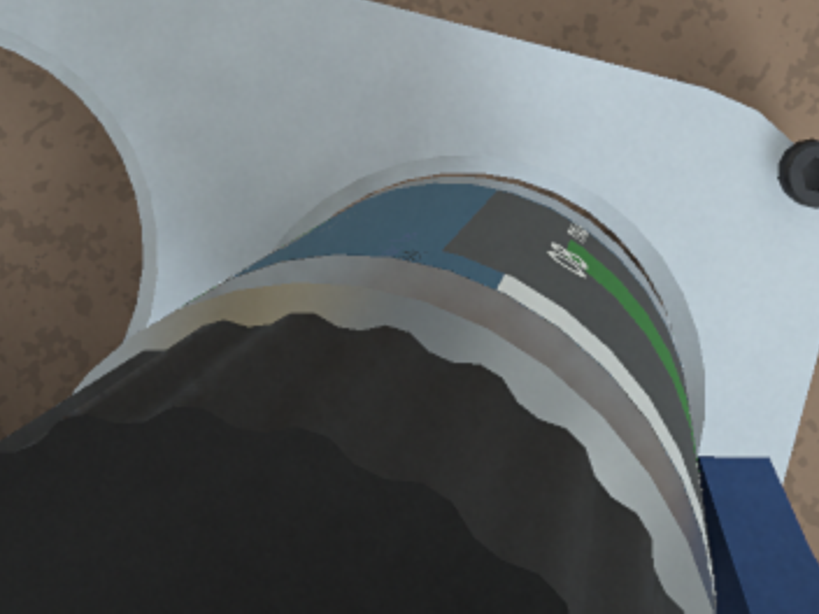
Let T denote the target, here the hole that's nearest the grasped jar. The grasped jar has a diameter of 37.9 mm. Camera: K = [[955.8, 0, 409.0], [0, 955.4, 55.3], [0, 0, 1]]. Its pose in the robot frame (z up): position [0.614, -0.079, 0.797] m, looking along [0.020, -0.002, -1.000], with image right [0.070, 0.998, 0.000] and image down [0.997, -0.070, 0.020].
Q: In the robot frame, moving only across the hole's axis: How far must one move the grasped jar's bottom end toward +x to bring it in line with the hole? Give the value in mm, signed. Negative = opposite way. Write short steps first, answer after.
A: Move to the right ≈ -0.5 mm, along [-0.09, 1.00, 0.00]
Move further from the camera ≈ 5.2 mm, along [1.00, 0.09, 0.00]
x: -0.5 × -0.09 + 5.2 × 1.0 = 5.2 mm
Answer: 5.2
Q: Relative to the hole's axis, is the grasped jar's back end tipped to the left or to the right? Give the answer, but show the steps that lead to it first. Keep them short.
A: Leading end at (467, 382)
30 mm back along its center line: (379, 560)
If it were straight, that would be at (498, 568)
The difference has a component of 117.1 px to the left
At about 16.91 px/mm, that's 117.1 / 16.91 = 6.9 mm
Its back end leans asin(6.9 / 30) = 13° that way, so its leading end points to the right
Answer: left
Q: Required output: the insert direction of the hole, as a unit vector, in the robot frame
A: [0.00, 0.00, -1.00]
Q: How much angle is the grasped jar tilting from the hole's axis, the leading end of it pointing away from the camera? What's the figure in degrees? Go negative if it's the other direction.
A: 2
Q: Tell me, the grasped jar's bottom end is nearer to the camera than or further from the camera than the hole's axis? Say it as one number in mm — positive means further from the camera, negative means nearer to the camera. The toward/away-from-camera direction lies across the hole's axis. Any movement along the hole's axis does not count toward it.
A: -5.2
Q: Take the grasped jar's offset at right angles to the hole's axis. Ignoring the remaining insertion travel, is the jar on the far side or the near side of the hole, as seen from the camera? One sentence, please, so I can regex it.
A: It is on the near side.
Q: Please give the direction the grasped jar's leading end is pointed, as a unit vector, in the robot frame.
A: [0.02, 0.23, -0.97]
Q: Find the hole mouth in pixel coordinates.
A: (464, 396)
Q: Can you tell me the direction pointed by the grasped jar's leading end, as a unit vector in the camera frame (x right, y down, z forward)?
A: [0.23, -0.02, 0.97]
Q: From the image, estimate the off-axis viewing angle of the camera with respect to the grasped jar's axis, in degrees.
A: 22
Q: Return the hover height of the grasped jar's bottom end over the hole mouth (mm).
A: 10.5
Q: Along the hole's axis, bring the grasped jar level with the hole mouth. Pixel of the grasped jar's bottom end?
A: (461, 345)
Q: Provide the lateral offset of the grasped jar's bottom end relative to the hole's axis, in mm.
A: 5.2
